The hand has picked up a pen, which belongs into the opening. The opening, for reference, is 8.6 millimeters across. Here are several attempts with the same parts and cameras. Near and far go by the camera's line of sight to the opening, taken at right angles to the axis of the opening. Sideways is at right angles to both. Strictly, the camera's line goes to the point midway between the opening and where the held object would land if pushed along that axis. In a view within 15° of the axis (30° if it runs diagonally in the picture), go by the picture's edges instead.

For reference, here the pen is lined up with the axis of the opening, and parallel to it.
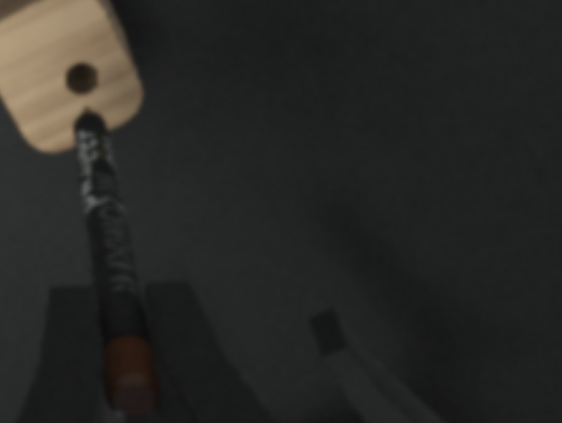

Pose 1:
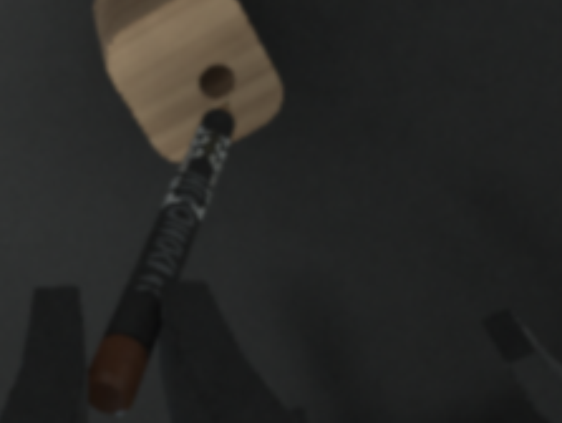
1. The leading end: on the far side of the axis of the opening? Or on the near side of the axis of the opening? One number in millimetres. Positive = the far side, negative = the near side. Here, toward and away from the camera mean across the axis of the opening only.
3.1
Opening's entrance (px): (217, 82)

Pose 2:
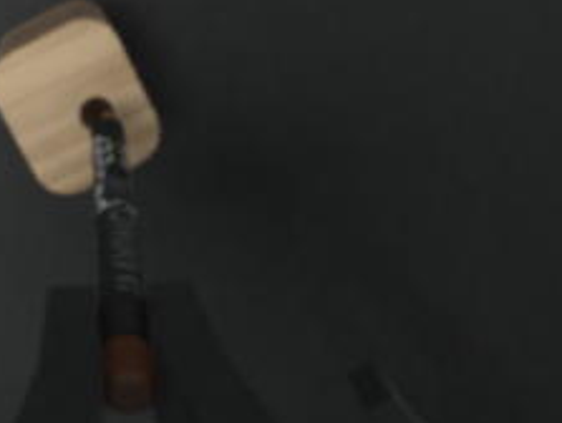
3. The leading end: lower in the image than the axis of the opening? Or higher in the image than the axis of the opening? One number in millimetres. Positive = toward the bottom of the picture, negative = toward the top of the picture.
-1.8
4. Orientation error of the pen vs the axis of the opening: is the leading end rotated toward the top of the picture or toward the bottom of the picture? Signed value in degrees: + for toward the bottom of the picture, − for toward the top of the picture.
-8
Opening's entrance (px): (96, 114)

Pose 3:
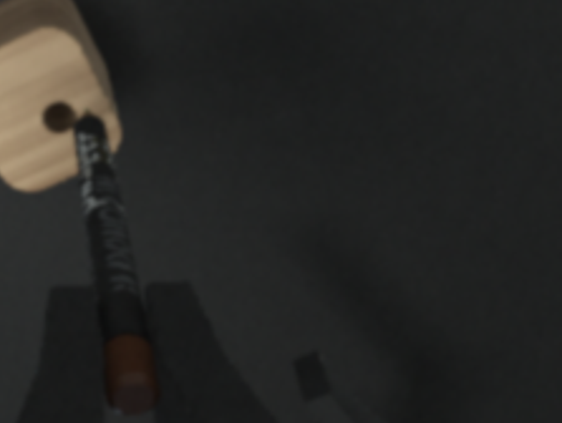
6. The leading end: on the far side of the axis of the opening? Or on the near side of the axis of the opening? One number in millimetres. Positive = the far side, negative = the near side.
-5.3
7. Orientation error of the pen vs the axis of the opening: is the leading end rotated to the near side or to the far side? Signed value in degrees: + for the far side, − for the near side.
0
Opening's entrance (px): (59, 118)
